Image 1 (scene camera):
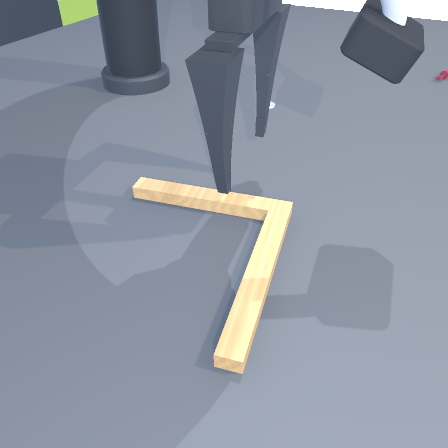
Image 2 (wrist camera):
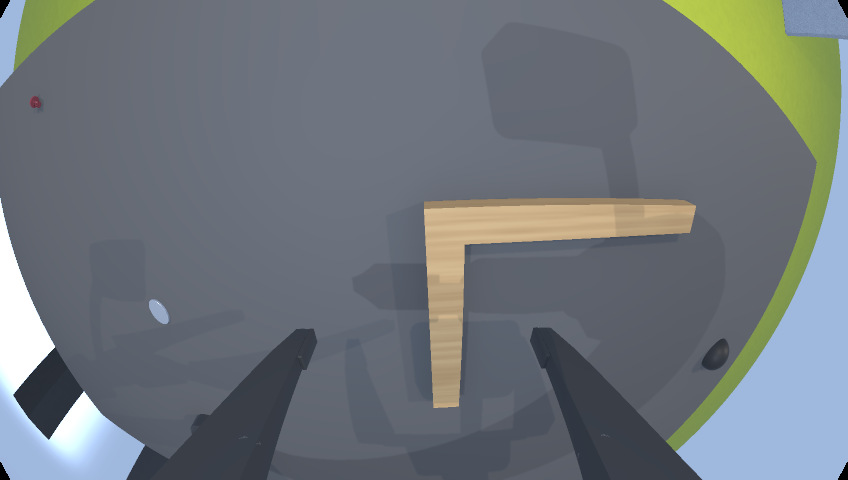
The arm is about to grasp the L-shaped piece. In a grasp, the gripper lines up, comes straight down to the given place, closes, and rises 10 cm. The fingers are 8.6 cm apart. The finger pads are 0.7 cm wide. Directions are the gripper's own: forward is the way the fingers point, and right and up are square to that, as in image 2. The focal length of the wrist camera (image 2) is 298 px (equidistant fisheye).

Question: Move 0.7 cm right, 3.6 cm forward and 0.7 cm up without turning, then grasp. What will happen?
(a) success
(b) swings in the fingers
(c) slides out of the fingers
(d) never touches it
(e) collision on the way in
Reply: a
